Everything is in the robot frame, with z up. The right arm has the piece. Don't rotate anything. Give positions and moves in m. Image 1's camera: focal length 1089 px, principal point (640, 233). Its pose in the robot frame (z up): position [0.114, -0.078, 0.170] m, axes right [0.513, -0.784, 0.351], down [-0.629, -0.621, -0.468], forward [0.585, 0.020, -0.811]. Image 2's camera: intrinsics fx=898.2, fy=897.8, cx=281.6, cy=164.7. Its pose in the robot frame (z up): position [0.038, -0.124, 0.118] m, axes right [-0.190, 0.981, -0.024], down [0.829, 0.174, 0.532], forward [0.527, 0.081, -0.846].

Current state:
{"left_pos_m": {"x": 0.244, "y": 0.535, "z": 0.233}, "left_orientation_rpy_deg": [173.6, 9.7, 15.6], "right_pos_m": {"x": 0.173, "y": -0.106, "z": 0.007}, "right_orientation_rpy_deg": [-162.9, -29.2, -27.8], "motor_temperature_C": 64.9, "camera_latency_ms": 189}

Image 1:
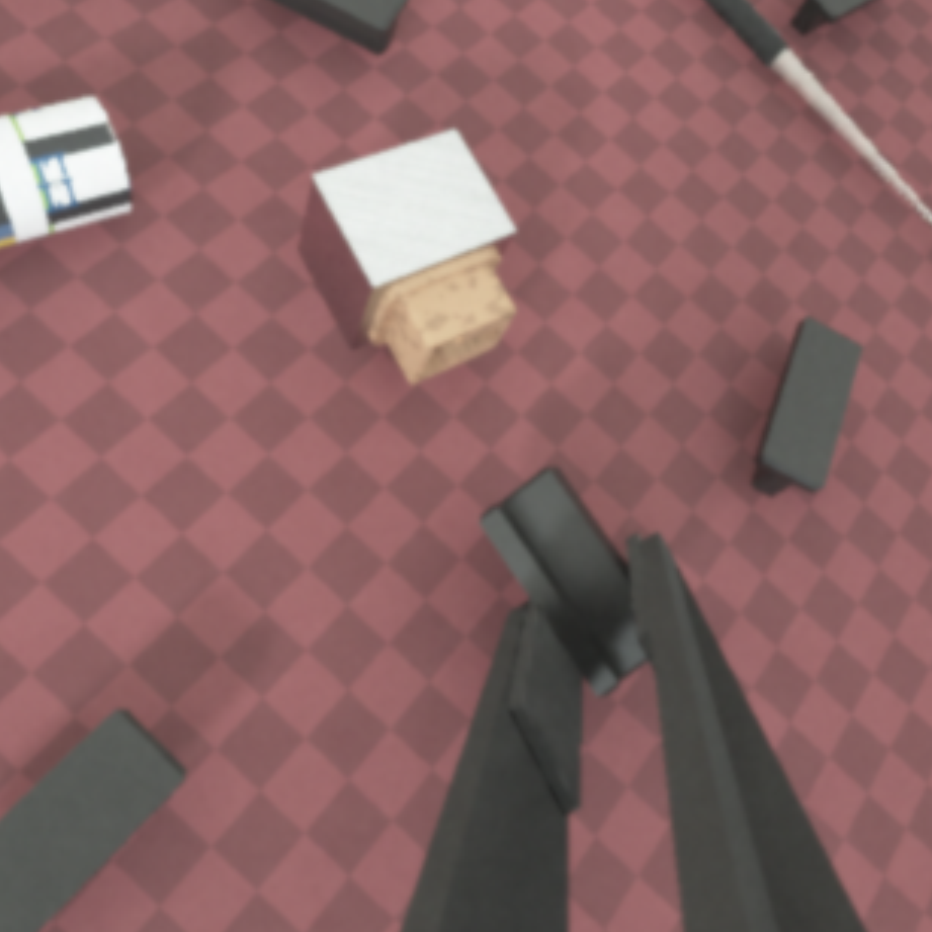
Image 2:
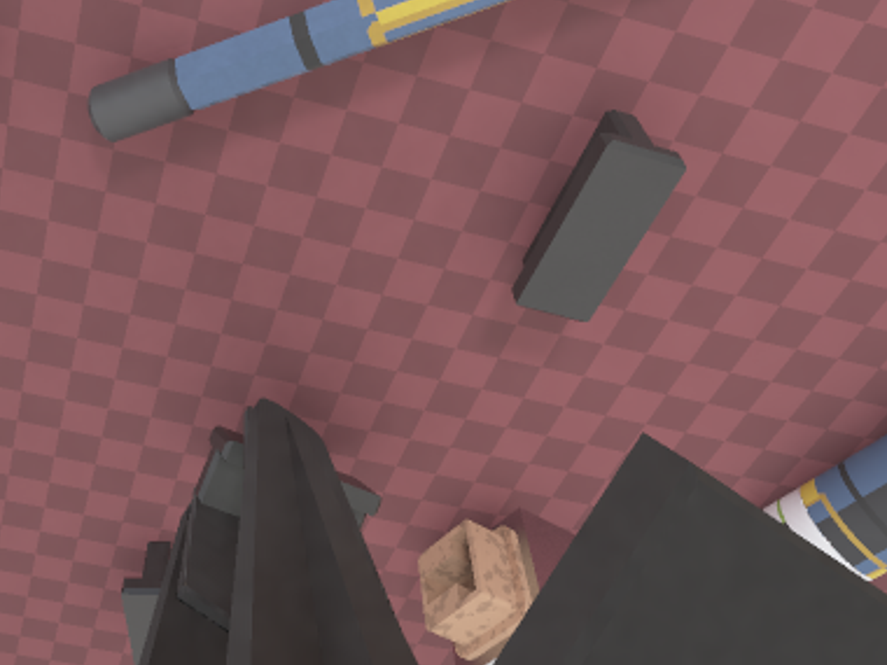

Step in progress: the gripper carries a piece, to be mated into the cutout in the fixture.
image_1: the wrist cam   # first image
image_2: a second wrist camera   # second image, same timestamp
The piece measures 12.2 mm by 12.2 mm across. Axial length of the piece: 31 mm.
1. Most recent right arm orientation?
[-162.9, -29.2, -27.8]
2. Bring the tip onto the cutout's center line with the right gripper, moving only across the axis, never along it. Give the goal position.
{"x": 0.176, "y": -0.107, "z": 0.007}
